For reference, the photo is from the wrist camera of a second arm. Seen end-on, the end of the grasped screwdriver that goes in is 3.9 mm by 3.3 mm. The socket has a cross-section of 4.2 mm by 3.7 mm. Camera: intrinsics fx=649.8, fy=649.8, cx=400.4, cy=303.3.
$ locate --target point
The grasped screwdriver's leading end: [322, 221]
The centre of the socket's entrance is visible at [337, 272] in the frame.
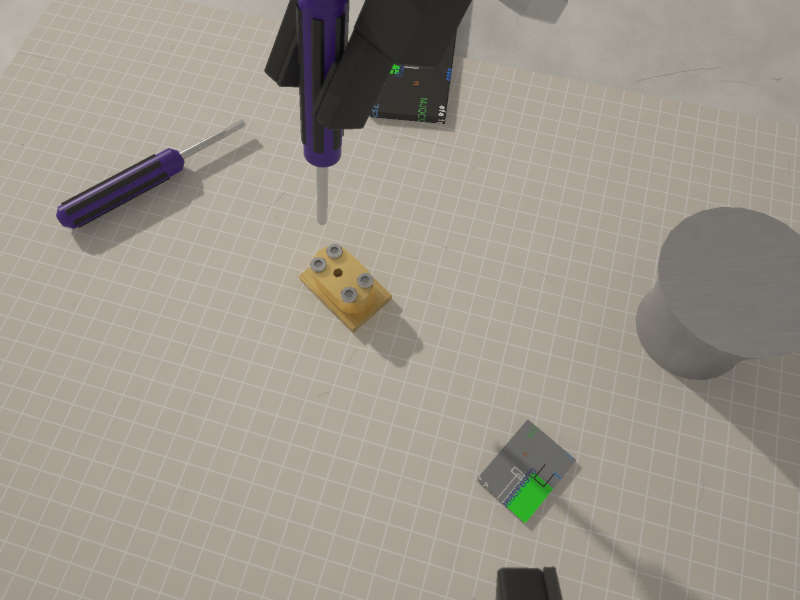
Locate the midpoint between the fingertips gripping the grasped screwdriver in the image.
[313, 101]
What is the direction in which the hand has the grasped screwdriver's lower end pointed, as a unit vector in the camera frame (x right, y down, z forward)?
[-0.11, 0.47, 0.88]
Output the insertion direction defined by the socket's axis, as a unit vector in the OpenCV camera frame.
[0.02, 0.39, 0.92]
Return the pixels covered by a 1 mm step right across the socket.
2.4
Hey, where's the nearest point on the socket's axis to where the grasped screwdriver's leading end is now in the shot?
[325, 225]
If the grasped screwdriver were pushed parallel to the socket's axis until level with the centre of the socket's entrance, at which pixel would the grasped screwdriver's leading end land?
[334, 268]
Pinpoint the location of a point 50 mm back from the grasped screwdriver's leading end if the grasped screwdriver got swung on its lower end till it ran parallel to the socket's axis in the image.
[299, 134]
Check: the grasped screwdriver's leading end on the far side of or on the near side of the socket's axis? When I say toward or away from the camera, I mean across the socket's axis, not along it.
Far side
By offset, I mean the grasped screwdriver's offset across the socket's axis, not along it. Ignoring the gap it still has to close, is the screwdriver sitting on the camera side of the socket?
No
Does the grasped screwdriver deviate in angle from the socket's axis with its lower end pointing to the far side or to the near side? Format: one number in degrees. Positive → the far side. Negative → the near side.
-3
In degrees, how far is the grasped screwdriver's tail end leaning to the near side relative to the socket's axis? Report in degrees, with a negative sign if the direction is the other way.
-3
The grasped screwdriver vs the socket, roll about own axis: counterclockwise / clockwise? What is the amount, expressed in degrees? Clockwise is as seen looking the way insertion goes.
Hard to tell from this view: probably between 21° clockwise and 8° counterclockwise. A closer look or another angle would help.
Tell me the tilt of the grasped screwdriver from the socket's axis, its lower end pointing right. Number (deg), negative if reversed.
-9
